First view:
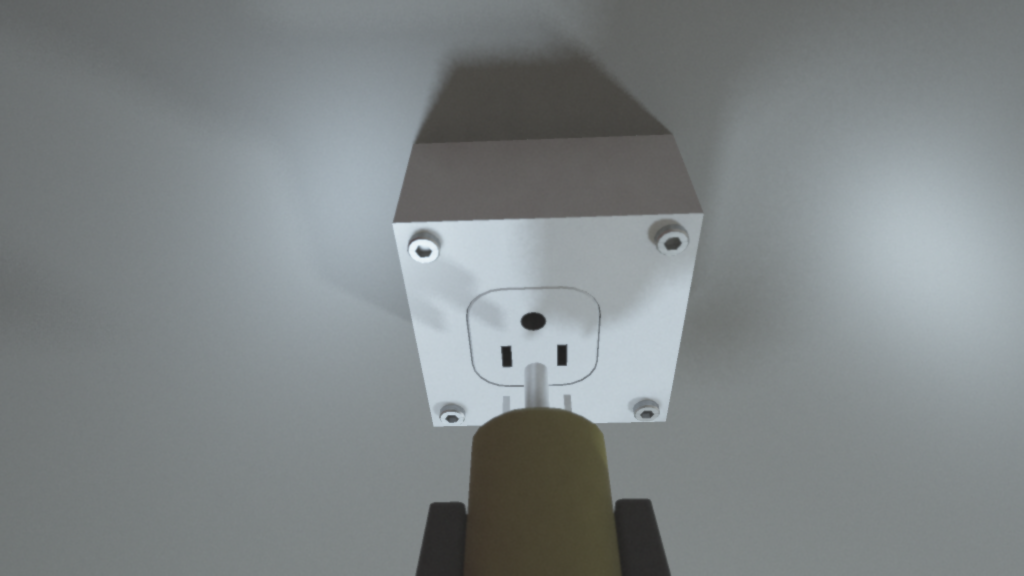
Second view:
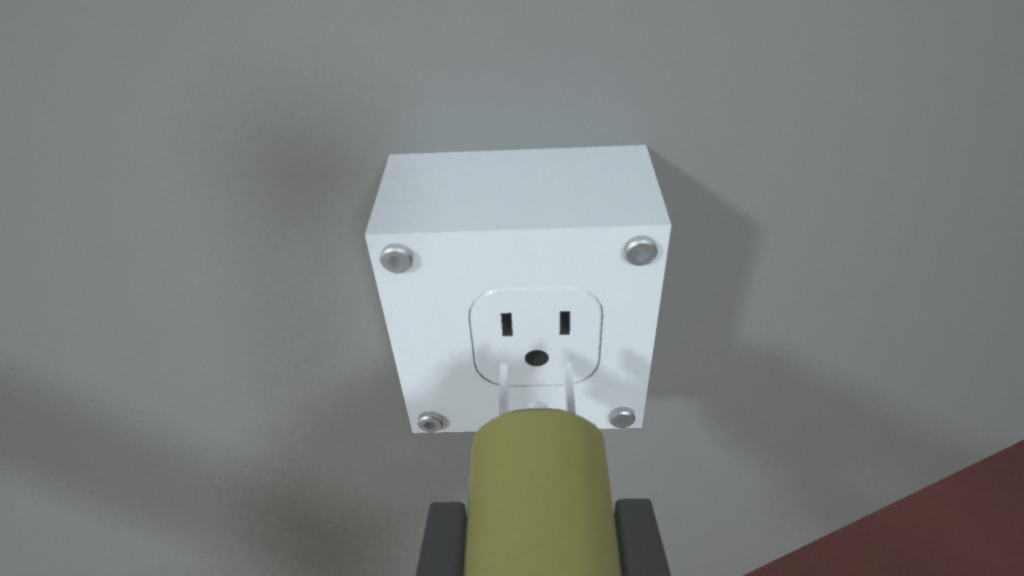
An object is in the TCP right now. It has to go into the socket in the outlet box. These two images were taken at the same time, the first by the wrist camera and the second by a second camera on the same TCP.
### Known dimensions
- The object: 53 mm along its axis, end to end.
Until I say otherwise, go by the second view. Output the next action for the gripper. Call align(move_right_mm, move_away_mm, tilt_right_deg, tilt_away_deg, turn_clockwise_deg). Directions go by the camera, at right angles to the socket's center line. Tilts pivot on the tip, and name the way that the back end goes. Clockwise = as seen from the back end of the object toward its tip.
align(0.3, -0.1, 0, 0, 0)
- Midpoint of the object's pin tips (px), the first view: [536, 387]
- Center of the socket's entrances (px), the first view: [533, 340]
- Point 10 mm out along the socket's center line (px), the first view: [534, 374]
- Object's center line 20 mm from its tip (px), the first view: [538, 471]
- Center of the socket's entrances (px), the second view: [536, 340]
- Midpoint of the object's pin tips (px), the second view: [536, 388]
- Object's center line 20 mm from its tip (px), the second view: [538, 472]
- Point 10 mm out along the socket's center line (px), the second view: [537, 374]
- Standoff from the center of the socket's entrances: 0.014 m
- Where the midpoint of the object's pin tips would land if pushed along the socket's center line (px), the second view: [535, 340]
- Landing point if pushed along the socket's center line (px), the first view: [535, 340]
